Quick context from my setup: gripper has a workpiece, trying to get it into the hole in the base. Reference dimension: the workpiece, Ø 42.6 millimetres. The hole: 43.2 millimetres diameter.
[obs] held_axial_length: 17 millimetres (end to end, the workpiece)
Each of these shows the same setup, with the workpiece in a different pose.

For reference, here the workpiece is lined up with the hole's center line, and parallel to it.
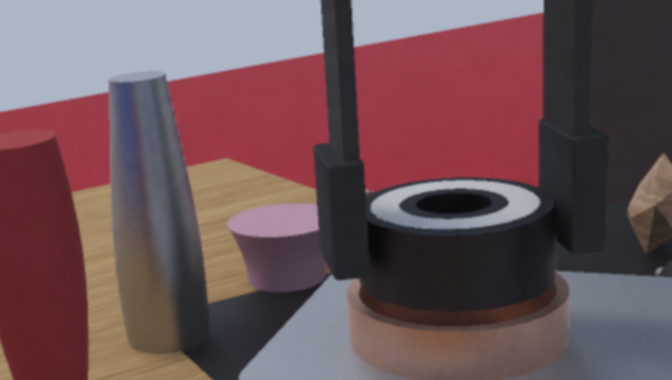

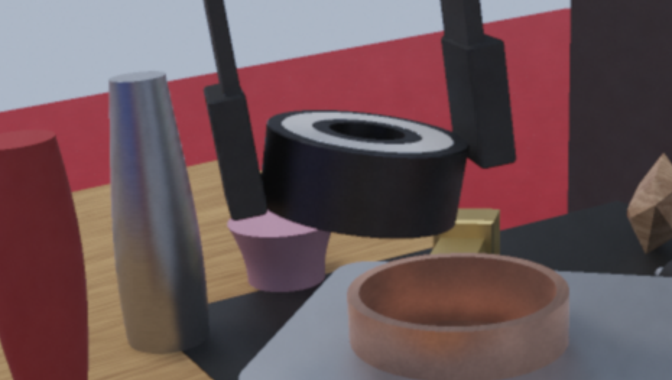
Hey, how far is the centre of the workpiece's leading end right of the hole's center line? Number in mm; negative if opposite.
-20.8
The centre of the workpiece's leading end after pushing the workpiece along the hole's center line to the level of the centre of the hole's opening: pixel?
(361,300)

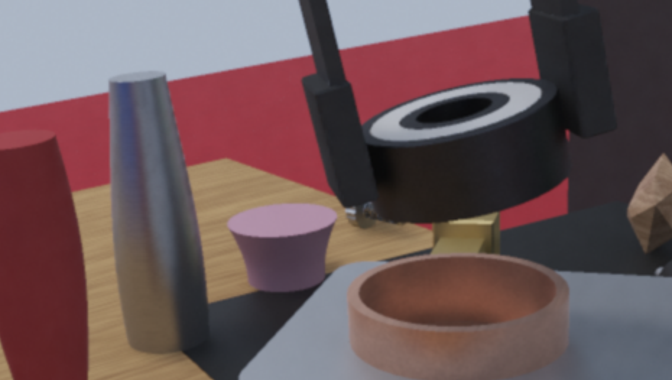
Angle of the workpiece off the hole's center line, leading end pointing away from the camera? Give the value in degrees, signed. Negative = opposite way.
2.8
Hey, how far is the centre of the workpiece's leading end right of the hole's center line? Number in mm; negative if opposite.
3.4
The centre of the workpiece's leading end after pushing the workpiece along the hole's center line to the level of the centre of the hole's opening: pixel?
(471,287)

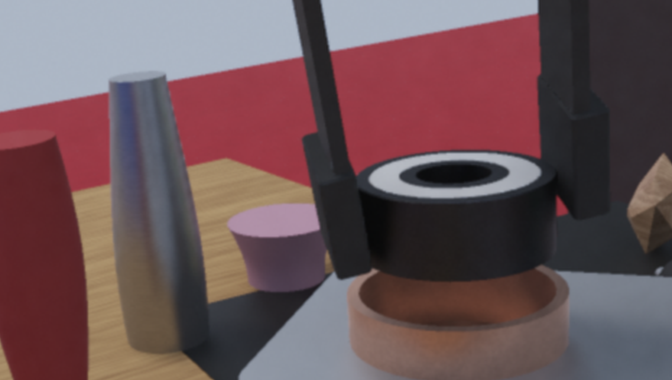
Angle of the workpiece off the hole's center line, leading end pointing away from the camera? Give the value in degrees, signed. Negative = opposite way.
0.2
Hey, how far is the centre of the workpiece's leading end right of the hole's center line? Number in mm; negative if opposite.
0.1
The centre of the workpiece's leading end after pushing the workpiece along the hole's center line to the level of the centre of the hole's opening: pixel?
(455,288)

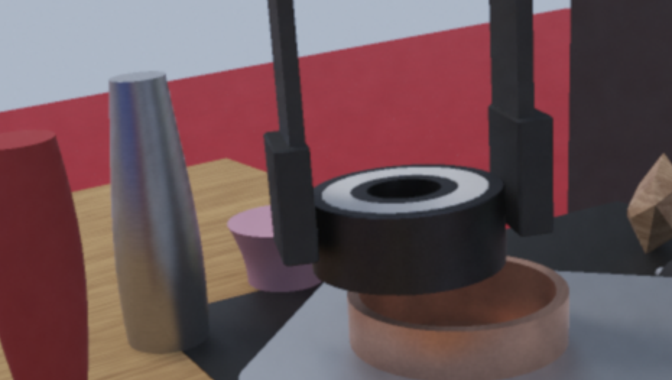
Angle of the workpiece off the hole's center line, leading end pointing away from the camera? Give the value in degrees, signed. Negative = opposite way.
-0.4
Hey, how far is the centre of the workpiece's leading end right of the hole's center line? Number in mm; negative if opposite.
-10.2
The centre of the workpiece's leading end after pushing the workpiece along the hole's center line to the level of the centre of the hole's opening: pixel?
(408,290)

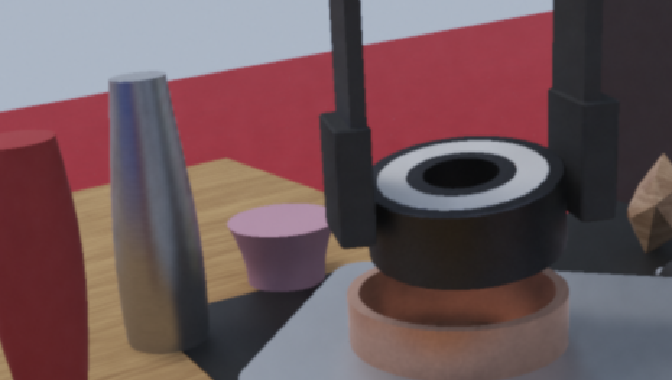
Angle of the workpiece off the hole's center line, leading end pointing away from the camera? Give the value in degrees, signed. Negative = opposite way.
8.5
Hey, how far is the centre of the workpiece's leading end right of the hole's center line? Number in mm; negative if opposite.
2.4
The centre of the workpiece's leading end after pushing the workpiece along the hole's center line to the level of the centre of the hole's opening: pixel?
(466,286)

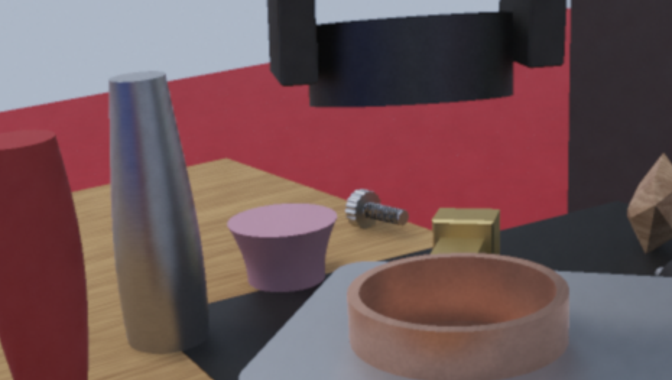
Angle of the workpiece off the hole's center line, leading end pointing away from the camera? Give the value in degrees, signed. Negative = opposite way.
-8.5
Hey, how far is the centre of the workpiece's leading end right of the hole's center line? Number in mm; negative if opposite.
-8.6
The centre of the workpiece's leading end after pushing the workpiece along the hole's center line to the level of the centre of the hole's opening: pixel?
(416,288)

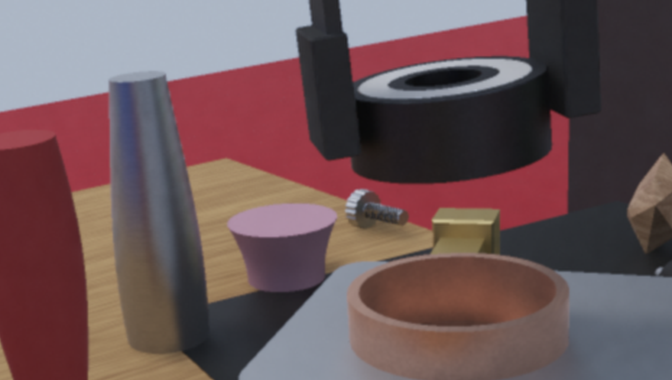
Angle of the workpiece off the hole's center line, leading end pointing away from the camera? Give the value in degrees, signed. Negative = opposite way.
1.1
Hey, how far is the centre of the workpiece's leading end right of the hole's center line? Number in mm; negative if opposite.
-0.6
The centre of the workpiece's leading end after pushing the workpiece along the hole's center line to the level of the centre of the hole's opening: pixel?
(452,284)
